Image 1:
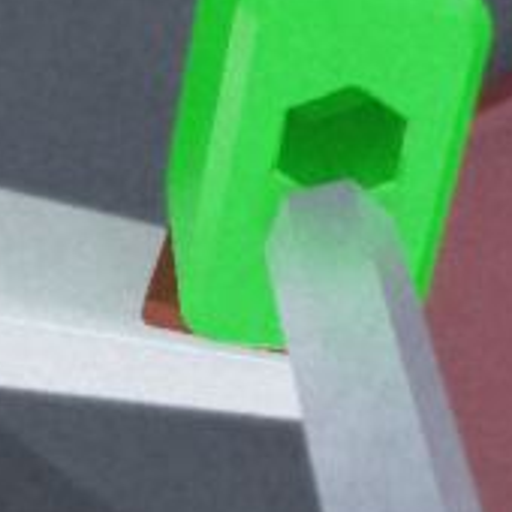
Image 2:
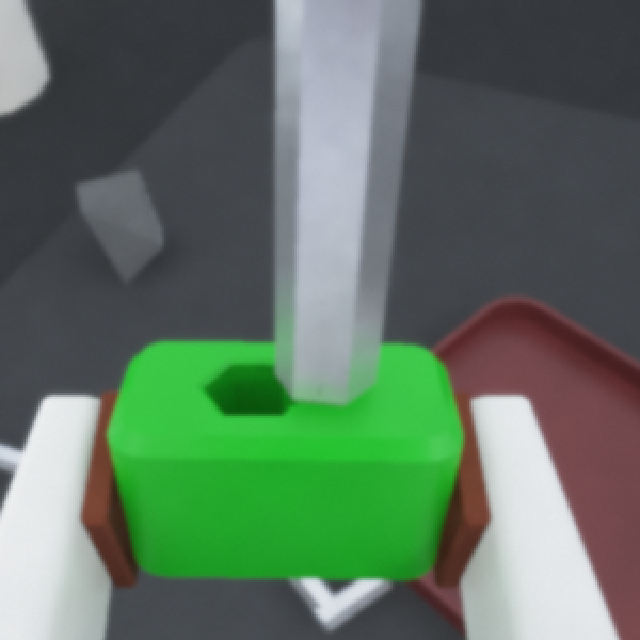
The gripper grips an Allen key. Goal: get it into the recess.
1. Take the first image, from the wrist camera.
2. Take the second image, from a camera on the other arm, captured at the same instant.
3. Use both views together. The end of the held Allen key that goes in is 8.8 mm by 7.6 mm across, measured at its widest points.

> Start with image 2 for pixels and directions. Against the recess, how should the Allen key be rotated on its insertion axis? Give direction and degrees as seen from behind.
Anticlockwise 8°
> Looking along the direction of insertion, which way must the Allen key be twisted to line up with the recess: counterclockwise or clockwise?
counterclockwise
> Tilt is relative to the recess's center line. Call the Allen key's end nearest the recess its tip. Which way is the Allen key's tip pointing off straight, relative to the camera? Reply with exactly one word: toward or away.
toward
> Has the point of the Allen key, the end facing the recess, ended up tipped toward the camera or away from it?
Toward the camera
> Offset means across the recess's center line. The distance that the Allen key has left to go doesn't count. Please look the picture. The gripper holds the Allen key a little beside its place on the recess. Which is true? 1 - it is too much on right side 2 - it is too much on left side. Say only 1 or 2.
1
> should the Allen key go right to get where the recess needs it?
no
